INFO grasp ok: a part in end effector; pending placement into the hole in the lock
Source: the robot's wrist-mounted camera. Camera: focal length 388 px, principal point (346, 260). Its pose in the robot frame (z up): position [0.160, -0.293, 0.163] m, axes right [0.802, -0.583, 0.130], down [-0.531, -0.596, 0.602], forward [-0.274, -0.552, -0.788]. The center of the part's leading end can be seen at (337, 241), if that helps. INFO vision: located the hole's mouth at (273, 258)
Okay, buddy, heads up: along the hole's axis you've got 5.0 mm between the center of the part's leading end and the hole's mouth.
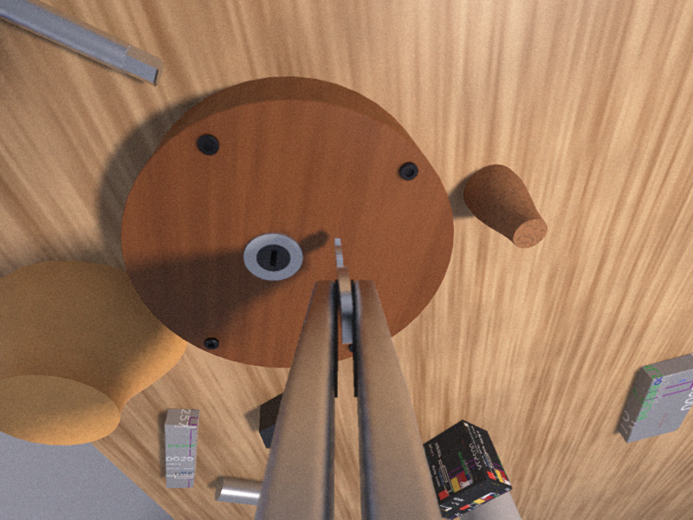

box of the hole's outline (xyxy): [269, 250, 277, 266]
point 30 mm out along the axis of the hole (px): (271, 309)
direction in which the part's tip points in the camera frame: [-0.09, -0.64, 0.76]
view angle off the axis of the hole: 37°
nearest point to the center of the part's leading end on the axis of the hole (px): (273, 265)
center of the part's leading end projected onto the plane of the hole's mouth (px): (335, 234)
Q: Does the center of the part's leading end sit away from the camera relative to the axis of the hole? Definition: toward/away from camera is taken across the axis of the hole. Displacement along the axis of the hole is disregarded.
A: no
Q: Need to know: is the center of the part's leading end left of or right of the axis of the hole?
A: right
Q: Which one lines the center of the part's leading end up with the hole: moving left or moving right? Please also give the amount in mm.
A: left, 25.7 mm
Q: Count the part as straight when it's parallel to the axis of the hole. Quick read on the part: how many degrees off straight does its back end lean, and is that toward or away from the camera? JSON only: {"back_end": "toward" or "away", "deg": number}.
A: {"back_end": "away", "deg": 3}
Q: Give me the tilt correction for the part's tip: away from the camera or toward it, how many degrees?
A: Away from the camera, 3°
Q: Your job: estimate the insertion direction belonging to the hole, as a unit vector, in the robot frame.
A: [0.00, 0.00, -1.00]
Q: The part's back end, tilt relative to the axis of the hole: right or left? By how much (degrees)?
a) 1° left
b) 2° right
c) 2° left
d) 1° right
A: c
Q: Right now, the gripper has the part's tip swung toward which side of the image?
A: Right
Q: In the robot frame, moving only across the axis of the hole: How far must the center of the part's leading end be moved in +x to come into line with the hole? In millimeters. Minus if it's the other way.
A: -26.3
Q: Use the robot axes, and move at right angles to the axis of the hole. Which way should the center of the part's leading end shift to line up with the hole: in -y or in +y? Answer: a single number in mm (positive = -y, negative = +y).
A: -7.6
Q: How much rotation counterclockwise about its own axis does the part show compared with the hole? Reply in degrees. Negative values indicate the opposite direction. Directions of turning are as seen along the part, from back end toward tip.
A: 11
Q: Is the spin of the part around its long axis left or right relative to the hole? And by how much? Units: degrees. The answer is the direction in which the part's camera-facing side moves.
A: left, 11°
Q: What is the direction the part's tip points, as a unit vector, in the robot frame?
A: [0.06, 0.01, -1.00]
